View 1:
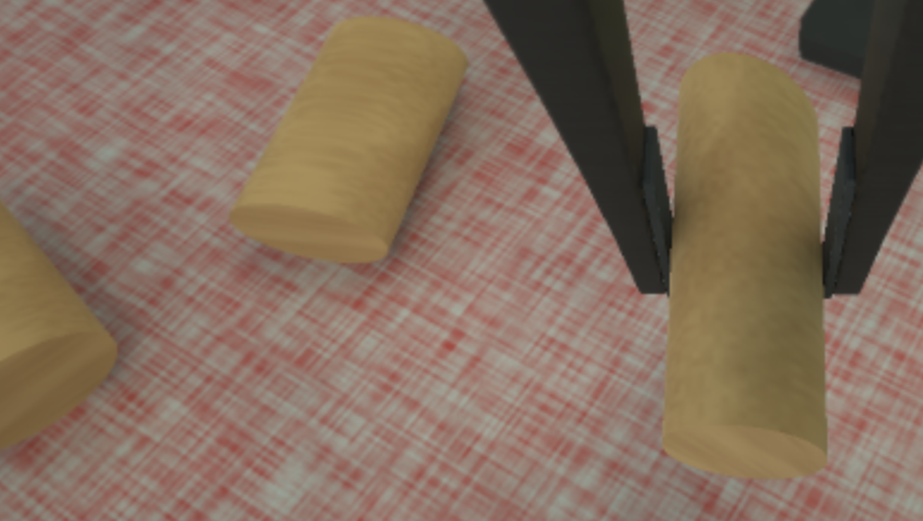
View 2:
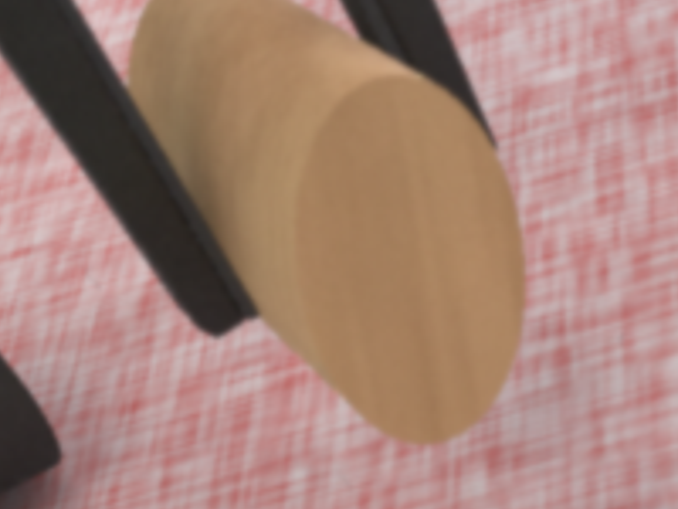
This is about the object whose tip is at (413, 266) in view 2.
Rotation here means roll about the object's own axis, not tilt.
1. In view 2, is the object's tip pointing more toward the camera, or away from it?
toward

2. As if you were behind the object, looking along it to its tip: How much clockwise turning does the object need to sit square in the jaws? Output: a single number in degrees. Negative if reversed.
+18.1

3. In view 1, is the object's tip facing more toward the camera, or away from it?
away

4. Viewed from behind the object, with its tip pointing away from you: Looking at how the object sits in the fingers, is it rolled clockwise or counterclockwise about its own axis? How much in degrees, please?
18.1° counterclockwise
